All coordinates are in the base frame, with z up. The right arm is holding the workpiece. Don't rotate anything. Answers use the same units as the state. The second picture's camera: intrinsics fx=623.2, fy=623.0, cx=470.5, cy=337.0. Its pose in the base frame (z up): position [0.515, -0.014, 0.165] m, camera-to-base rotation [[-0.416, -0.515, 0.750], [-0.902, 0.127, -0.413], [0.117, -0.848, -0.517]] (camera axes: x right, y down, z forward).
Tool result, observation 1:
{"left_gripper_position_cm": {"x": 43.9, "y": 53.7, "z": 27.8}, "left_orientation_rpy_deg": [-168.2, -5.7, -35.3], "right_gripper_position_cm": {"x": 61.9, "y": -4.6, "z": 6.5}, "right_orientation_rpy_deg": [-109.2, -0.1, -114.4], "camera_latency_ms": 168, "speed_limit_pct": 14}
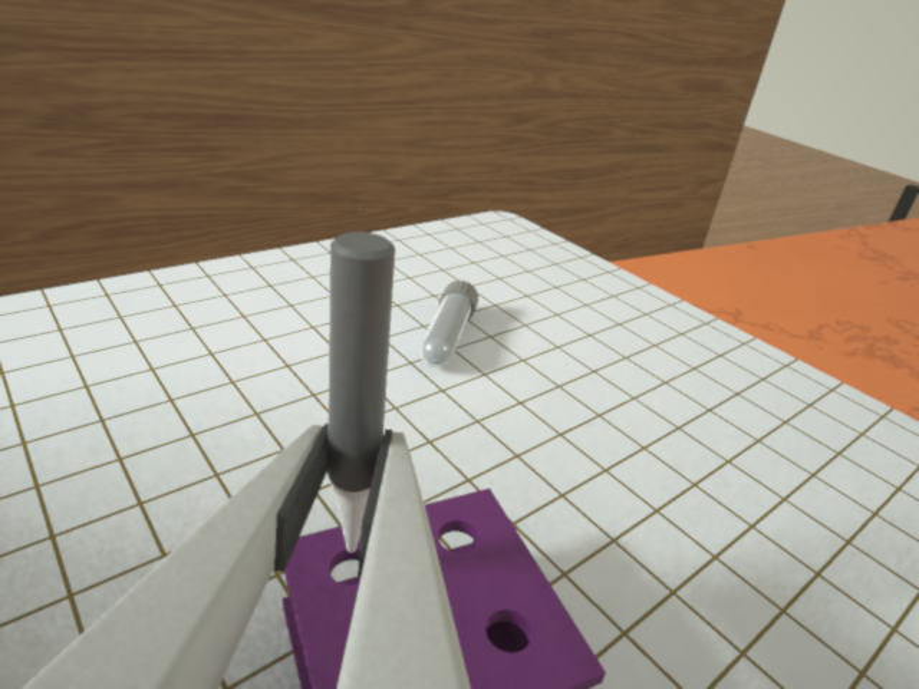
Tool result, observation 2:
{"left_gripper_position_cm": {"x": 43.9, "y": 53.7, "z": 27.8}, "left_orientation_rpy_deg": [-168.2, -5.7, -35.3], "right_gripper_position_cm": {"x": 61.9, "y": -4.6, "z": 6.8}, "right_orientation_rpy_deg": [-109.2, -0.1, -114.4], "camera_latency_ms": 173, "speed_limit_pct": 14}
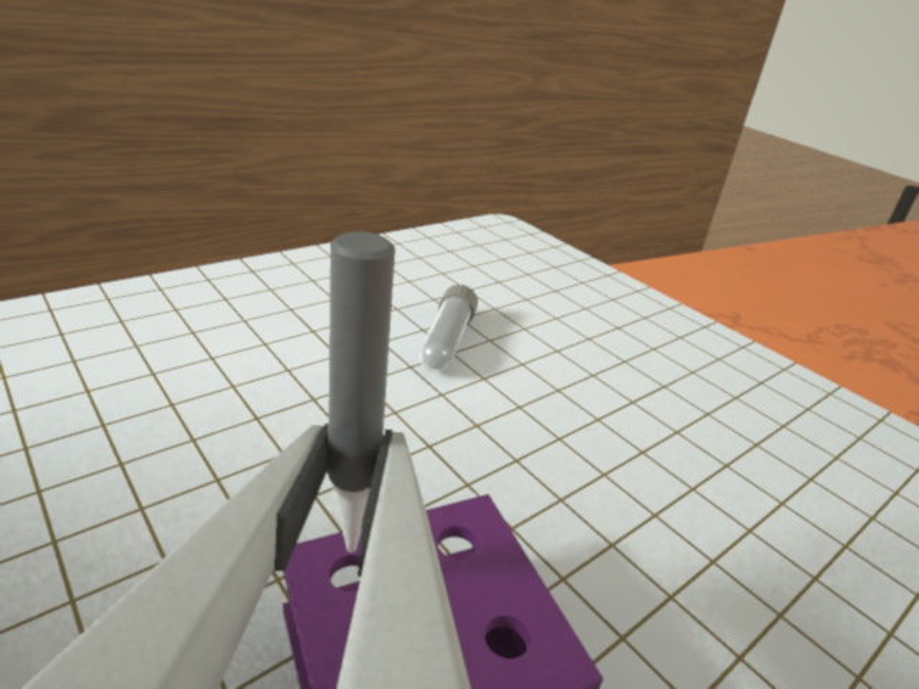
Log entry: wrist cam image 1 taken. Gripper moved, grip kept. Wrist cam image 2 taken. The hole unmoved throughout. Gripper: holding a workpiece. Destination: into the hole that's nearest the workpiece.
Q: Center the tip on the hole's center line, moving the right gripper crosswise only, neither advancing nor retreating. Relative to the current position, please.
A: {"x": 0.1, "y": -0.1, "z": 0.0}

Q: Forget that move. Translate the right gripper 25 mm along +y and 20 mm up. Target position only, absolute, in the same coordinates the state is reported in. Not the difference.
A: {"x": 61.9, "y": -2.1, "z": 8.8}
